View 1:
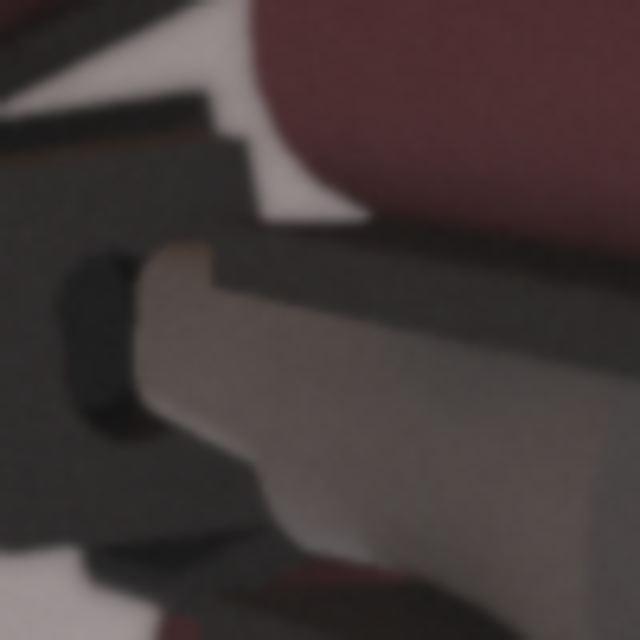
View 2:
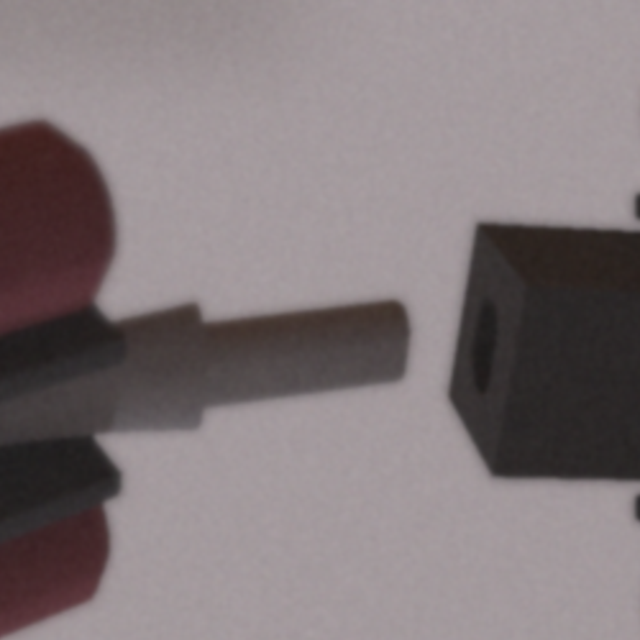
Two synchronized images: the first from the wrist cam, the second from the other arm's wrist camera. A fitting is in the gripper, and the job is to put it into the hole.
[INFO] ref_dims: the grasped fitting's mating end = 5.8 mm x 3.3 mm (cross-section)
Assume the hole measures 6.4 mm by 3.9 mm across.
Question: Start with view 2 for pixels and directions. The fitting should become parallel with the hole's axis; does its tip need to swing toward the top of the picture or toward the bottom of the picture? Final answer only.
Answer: down

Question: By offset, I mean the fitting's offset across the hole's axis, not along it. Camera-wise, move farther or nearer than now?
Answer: Farther

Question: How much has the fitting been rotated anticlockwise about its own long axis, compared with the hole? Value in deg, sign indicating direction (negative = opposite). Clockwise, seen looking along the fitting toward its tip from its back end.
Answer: -10

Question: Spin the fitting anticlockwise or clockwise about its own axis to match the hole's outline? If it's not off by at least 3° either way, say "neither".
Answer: anticlockwise

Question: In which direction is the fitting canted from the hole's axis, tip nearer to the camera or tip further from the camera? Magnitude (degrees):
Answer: further, 5°
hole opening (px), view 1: (124, 346)
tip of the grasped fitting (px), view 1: (183, 330)
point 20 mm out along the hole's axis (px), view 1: (221, 392)
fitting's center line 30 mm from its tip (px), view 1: (581, 504)
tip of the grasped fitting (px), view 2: (399, 340)
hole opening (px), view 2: (483, 345)
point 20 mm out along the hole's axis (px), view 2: (175, 333)
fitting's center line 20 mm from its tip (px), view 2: (85, 381)
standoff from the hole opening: 0.0060 m
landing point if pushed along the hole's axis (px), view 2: (490, 343)
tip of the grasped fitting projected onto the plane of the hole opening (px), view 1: (156, 320)

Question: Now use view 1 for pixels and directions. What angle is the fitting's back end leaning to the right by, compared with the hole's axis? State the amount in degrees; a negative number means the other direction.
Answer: +9

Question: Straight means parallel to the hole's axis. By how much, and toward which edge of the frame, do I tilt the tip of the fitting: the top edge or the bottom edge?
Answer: 4° toward the bottom edge

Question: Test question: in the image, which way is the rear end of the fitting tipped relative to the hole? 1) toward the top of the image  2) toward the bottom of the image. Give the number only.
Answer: 2
